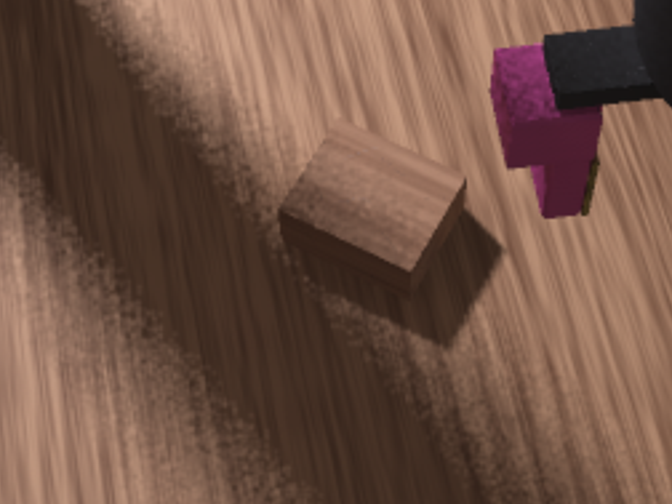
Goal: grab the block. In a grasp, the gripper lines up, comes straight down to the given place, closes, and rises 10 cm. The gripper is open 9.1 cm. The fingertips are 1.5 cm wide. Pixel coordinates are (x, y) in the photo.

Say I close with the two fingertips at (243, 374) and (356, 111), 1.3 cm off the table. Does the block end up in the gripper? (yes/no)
yes
